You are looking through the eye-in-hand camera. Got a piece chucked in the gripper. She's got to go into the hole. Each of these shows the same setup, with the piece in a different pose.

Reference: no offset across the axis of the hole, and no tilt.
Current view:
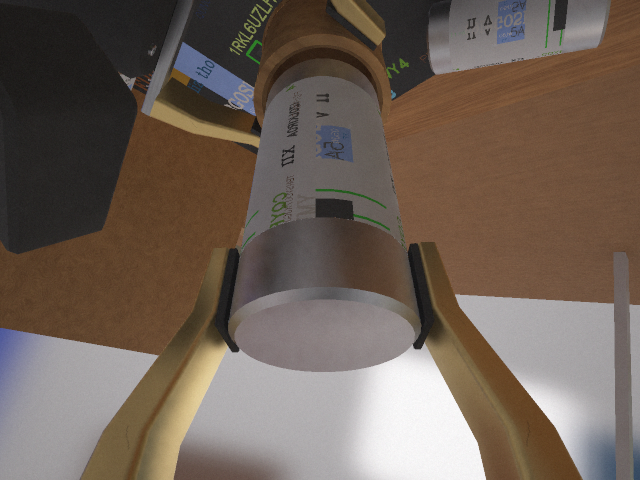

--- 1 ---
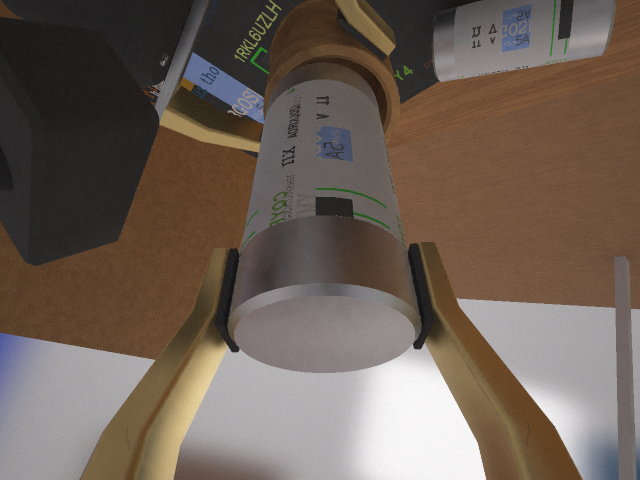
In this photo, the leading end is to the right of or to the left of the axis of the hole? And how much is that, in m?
0.004 m left
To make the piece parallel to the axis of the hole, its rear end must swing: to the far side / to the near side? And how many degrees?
1 degree to the far side
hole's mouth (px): [331, 116]
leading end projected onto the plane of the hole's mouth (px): [322, 114]

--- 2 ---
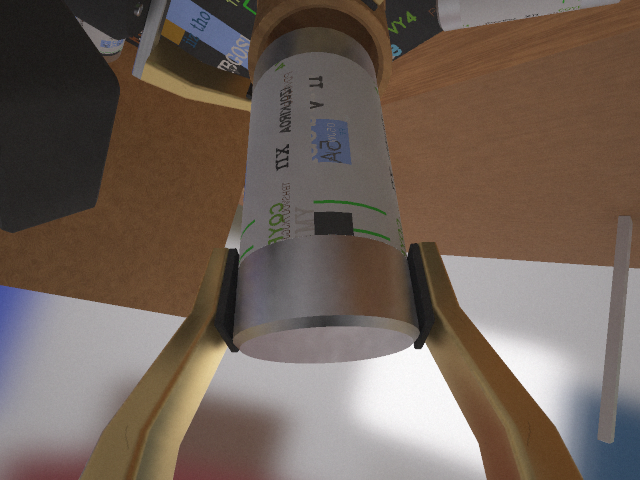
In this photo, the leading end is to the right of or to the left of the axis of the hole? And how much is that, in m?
0.002 m left
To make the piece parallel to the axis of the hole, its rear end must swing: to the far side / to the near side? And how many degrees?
3 degrees to the near side
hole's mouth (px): [320, 73]
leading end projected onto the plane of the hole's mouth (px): [315, 69]

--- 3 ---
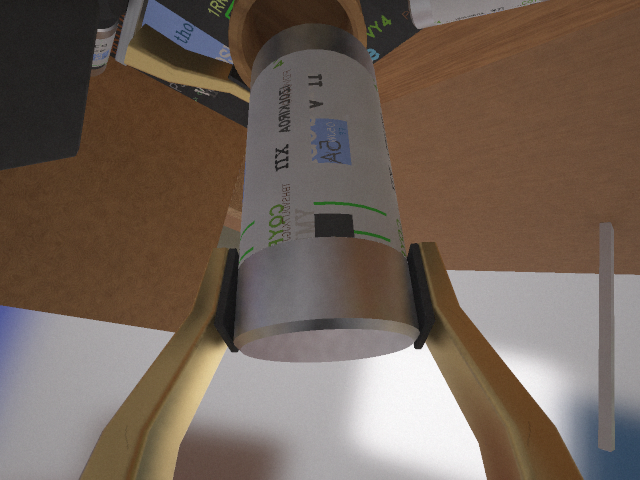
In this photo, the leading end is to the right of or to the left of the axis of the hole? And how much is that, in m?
0.006 m right
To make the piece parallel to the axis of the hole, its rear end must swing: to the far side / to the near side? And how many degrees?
8 degrees to the near side
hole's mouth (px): [298, 49]
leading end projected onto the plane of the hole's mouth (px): [311, 49]

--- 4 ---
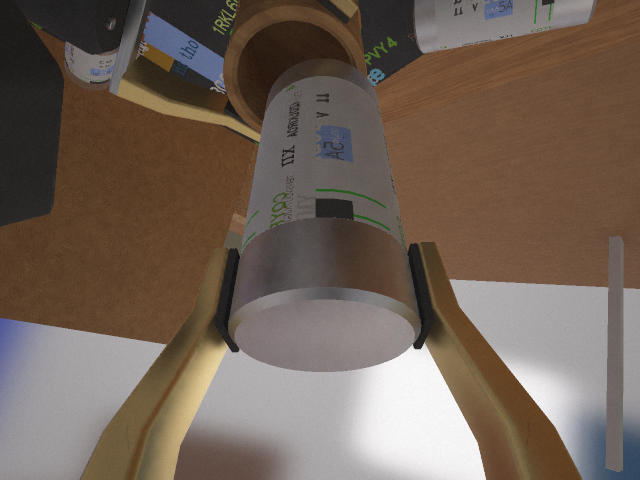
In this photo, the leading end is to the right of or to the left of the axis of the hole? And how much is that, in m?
0.013 m right
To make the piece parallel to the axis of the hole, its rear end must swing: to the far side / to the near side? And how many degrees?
2 degrees to the far side
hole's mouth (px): [295, 86]
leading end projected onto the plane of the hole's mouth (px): [322, 105]

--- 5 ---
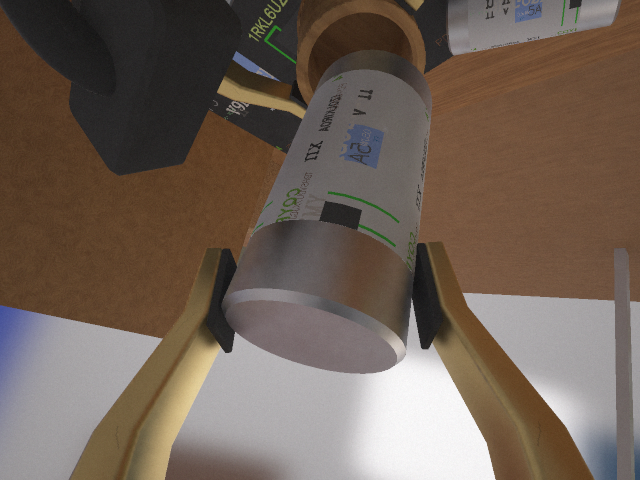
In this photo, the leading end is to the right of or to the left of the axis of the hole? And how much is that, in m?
0.003 m right
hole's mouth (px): [360, 72]
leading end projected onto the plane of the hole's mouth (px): [366, 72]
